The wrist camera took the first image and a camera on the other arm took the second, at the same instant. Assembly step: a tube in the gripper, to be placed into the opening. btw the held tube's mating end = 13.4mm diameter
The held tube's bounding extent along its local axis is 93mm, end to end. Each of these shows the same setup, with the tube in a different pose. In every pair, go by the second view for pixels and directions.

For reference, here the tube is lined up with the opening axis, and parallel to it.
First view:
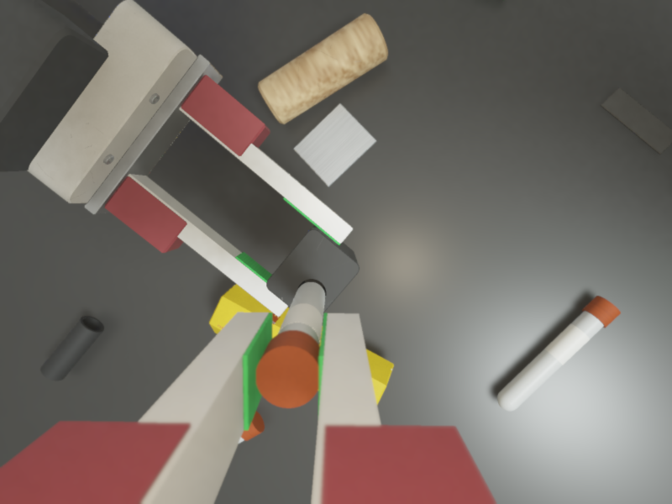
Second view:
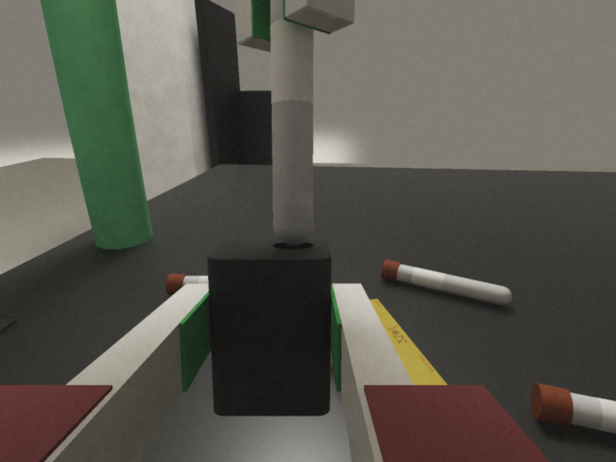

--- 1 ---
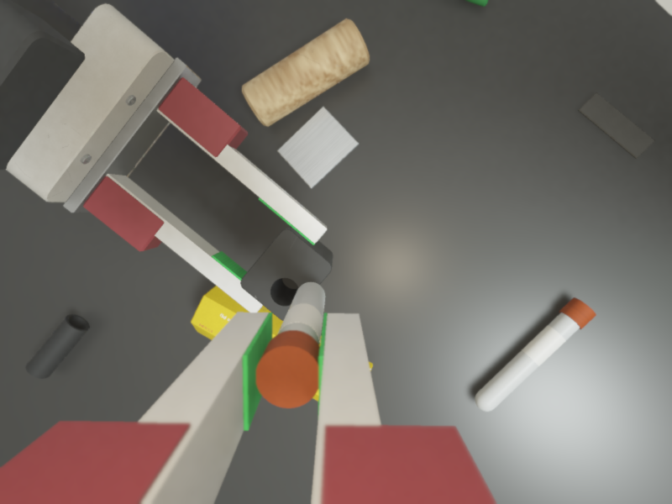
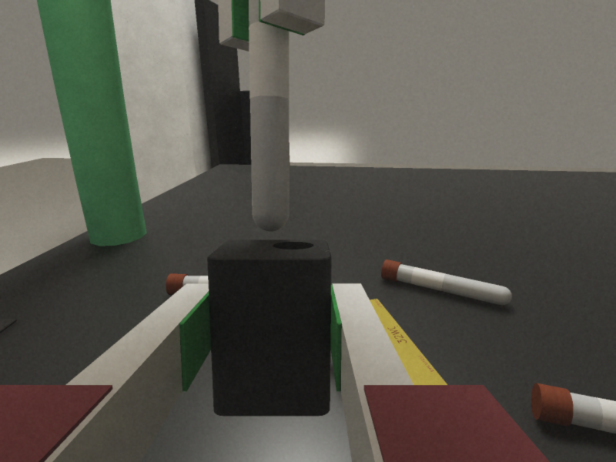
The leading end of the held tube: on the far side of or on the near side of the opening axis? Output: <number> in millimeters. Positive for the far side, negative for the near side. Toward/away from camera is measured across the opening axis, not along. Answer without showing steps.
10.5
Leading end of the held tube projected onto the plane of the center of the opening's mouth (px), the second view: (271, 240)

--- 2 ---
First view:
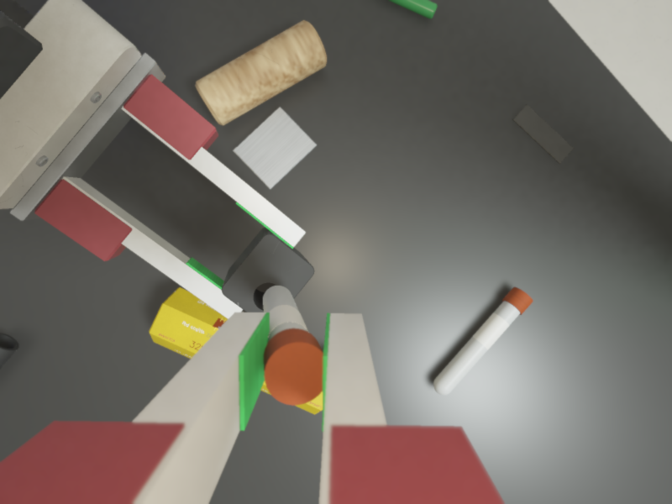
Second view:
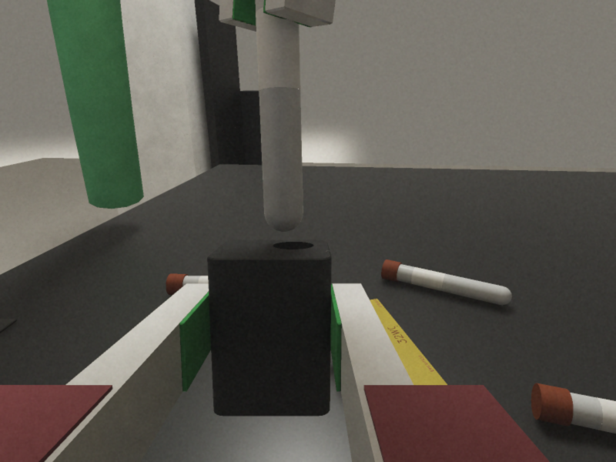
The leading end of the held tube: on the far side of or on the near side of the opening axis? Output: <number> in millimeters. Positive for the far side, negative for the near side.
2.7
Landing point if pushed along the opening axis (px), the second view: (284, 243)
